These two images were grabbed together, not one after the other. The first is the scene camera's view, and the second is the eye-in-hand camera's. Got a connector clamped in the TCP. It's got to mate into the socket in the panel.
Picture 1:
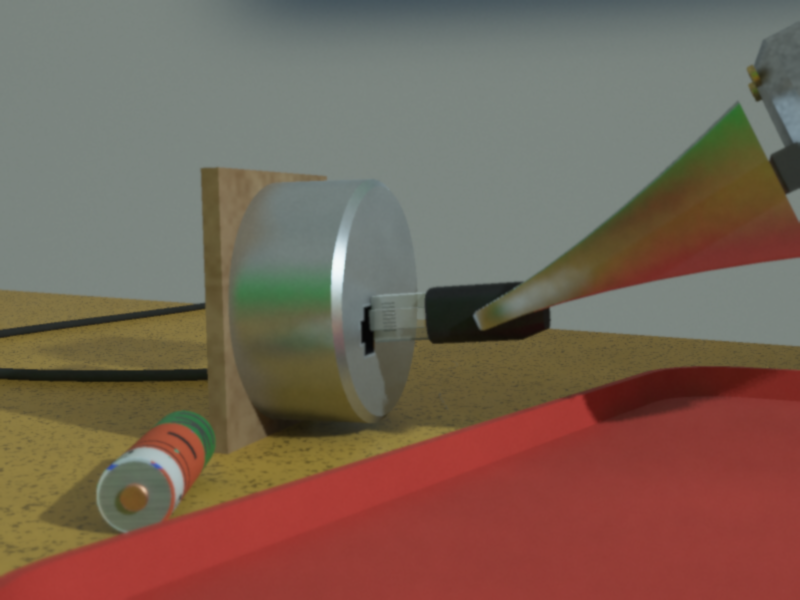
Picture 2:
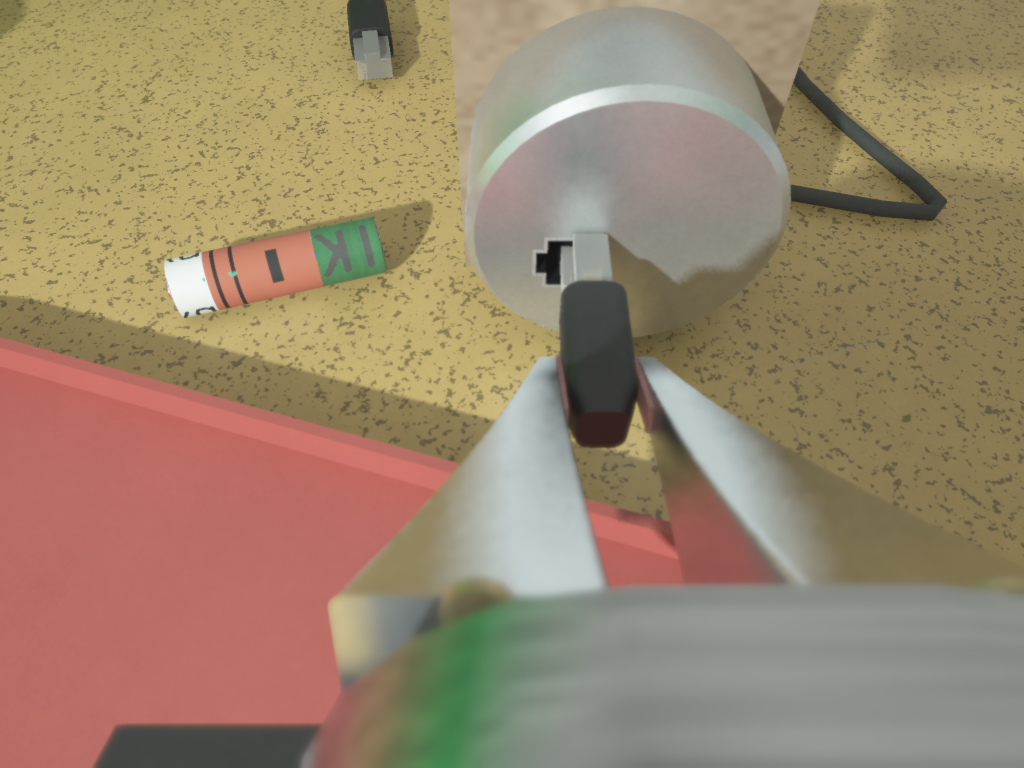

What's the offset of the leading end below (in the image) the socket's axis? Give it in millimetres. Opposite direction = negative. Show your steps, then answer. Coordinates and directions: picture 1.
Leading end at (376, 318), socket at (368, 330)
Gap along the axis ≈ 0.5 mm
Pushed straight in, it lands at (374, 318)
Its miss has a component of 11.7 px toward the top of the picture
Scale that way ≈ 3.93 px/mm
Offset = 11.7 / 3.93 = 3.0 mm
Answer: -3.0

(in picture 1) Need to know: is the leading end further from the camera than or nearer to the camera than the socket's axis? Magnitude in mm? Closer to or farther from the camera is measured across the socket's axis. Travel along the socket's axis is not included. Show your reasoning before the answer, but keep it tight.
Picture 1: leading end at (376, 318), socket at (368, 330)
Picture 2: leading end at (588, 256), socket at (564, 263)
Let g be the gap along the axis, d the offset away from picture 1's camera, and s the offset downward in picture 1
s ≈ -3.0 mm
In picture 1 it looks 2.0 mm out along the axis: 0.94 g + 0.34 d = 2.0
In picture 2 it looks 4.9 mm across the axis (right is positive): 0.98 d - 0.2 s = 4.9
Solving: g = 0.5 mm, d = 4.4 mm
Answer: 4.4 mm further

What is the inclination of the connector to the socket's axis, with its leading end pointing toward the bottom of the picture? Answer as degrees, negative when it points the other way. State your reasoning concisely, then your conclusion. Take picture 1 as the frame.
Leading end at (376, 318)
30 mm back along its center line: (490, 312)
If it were straight, that would be at (490, 319)
The difference has a component of 7.0 px toward the top of the picture
At about 4.04 px/mm, that's 7.0 / 4.04 = 1.7 mm
Its tail end leans asin(1.7 / 30) = 3° that way, so its leading end points toward the bottom of the picture
Answer: +3

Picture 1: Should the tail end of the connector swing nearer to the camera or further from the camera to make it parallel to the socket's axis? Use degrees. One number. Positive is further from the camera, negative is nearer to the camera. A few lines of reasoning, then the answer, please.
If it were straight, the connector would be seen about 71° from end-on
It's seen about 70° from end-on
Its tail end leans 71 - 70 = 1° nearer to the camera, so its leading end points further from the camera
Answer: +1
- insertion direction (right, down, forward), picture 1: [-0.95, 0.00, 0.31]
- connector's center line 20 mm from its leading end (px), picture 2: (593, 325)
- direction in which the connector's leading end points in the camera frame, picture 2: [0.02, -0.76, 0.65]
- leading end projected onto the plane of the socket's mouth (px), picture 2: (588, 254)
